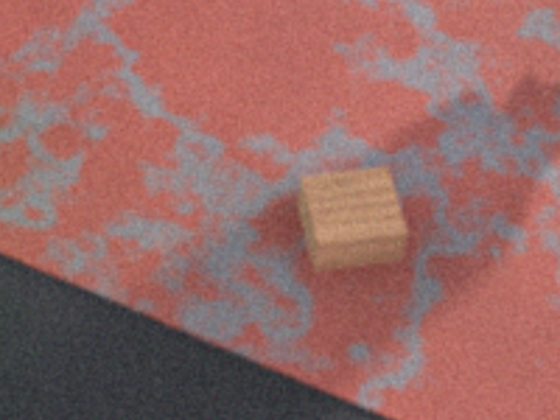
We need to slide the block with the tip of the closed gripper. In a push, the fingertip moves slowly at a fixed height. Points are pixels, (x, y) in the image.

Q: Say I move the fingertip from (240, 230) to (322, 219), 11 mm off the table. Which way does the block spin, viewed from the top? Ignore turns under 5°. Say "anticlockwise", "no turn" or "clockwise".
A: no turn
